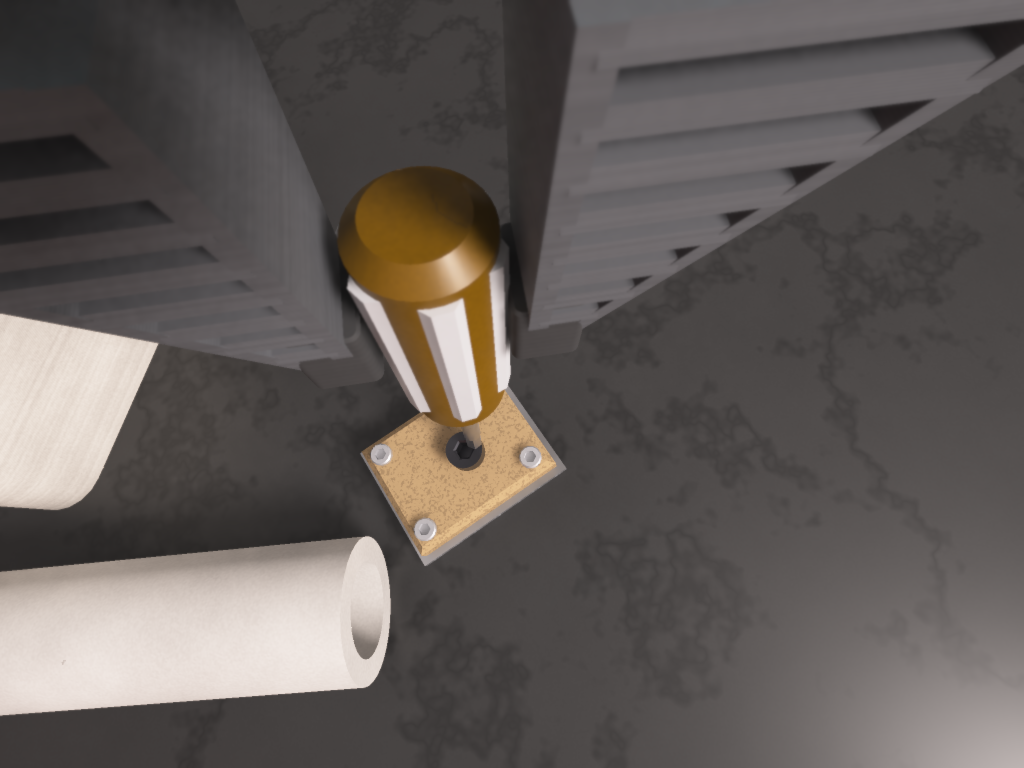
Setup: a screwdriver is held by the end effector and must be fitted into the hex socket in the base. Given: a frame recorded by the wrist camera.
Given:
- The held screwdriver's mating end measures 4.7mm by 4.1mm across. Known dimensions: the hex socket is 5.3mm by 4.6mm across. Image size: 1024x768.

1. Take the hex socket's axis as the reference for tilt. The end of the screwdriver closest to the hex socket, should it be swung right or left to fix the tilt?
It should be swung right.
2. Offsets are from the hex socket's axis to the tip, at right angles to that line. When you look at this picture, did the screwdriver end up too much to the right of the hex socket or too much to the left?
right
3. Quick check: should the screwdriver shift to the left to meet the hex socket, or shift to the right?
It should shift to the left.
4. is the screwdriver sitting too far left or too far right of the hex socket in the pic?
too far right
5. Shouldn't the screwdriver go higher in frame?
No
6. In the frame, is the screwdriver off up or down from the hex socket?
up
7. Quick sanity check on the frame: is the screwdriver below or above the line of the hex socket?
Above
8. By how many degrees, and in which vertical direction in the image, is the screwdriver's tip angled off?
4.1° down
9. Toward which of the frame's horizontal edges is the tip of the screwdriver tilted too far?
Toward the bottom edge
